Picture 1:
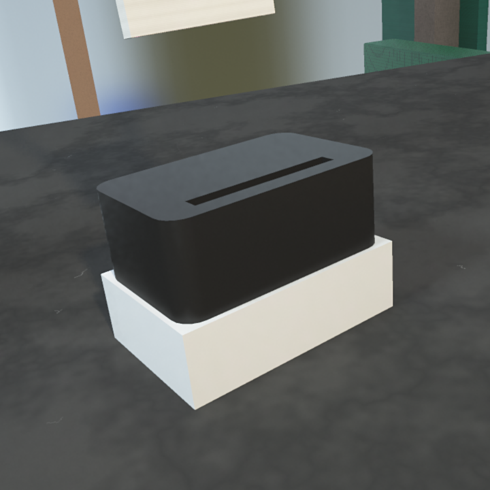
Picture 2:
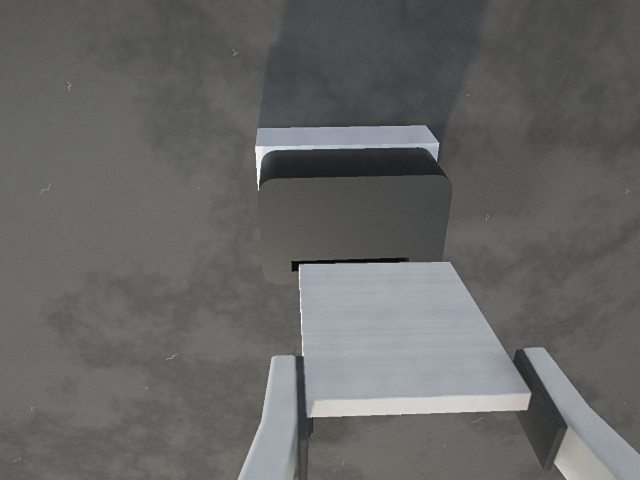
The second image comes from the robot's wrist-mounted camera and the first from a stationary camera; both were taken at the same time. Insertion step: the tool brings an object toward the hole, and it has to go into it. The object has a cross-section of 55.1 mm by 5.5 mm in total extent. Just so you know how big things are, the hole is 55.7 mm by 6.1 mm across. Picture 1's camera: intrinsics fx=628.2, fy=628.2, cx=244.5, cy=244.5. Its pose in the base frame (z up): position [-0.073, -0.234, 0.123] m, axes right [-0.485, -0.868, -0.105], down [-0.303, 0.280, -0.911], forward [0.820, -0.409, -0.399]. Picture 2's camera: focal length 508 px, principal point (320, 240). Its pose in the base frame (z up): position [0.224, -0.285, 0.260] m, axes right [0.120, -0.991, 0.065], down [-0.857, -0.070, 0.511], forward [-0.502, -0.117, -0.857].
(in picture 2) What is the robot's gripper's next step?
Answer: Tilt the object's tail end 5° farther from the camera, pivoting on its leading end. Shift the object 9.2 mm left and 27.2 mm farther from the camera. Then push it straight in.
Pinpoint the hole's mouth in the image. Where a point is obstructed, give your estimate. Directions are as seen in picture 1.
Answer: (263, 179)
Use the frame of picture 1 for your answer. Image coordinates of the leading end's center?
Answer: (203, 25)
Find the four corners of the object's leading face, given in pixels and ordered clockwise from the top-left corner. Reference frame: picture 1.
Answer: (124, 39), (131, 38), (275, 13), (265, 15)
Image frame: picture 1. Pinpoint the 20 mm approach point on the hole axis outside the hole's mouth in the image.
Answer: (257, 117)
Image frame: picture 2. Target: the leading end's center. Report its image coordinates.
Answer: (374, 269)
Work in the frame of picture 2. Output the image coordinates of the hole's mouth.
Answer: (350, 264)
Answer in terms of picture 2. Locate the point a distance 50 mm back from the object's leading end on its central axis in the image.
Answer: (402, 356)
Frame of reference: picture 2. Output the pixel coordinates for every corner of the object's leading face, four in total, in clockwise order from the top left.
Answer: (299, 264), (449, 261), (447, 274), (299, 277)
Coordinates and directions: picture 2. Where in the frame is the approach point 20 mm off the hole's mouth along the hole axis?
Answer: (355, 289)
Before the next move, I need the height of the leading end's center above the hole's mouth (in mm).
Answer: 46.6 mm
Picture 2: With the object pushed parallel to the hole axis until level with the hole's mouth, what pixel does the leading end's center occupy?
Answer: (358, 210)
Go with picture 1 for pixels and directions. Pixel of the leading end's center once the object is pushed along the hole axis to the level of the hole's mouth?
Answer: (220, 162)
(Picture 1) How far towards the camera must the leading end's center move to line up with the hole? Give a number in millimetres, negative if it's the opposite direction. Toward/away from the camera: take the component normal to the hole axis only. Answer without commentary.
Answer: 25.2
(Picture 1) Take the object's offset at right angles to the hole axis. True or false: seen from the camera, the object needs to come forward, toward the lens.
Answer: True
